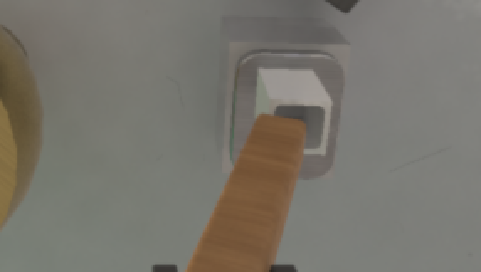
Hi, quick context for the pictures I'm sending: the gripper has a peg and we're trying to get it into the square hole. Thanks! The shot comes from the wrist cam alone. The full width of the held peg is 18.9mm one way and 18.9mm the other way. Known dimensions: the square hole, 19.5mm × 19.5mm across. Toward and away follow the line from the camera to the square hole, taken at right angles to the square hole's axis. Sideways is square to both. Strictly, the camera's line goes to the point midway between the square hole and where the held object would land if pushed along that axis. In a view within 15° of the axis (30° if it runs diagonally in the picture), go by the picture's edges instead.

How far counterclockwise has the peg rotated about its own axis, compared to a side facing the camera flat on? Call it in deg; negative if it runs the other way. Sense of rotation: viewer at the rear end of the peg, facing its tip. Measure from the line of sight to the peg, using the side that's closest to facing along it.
12
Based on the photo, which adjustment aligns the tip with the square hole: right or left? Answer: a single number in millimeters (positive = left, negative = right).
-8
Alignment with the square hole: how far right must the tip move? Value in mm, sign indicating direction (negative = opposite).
8
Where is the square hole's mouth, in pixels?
x=298, y=127
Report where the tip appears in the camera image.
x=279, y=138
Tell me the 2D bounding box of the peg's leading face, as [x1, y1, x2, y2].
[253, 112, 307, 164]
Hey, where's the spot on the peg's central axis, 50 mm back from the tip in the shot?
x=253, y=209
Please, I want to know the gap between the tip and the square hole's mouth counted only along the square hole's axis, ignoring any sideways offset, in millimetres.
6 mm
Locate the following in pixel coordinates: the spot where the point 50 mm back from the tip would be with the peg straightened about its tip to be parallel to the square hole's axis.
x=307, y=214
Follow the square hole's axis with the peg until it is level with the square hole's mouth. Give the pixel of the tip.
x=277, y=131
